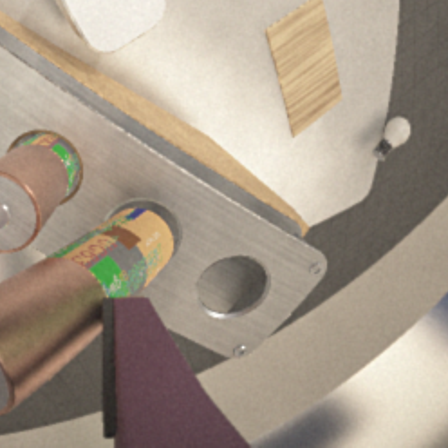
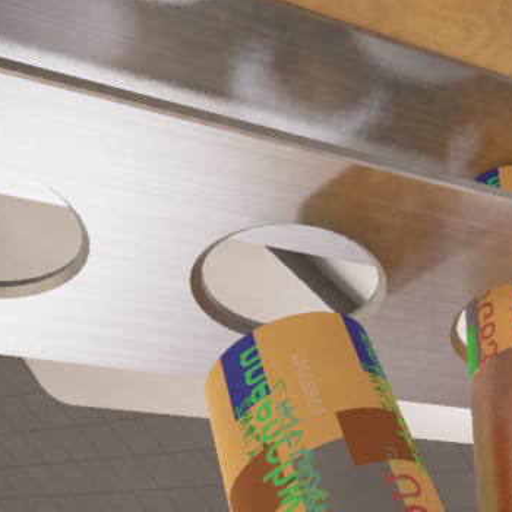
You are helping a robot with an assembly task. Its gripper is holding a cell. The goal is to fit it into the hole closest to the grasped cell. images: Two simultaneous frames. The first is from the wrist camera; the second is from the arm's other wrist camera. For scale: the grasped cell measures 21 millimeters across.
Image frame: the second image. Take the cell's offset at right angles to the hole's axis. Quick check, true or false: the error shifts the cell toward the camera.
False
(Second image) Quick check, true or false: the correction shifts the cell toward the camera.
True
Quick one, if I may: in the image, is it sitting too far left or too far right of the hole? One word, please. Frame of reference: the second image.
right
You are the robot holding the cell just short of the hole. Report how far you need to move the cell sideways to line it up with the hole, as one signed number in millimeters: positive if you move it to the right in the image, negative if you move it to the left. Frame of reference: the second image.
-1.5 mm
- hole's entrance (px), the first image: [141, 235]
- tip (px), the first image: [139, 240]
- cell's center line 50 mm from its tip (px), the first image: [35, 321]
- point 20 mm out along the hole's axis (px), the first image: [138, 264]
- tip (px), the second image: [290, 366]
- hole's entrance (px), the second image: [291, 287]
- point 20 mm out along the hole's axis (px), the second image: [270, 416]
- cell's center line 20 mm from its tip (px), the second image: [333, 497]
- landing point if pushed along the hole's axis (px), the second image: [300, 301]
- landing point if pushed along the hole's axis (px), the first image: [141, 226]
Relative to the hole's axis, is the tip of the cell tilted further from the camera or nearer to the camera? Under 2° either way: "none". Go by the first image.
none
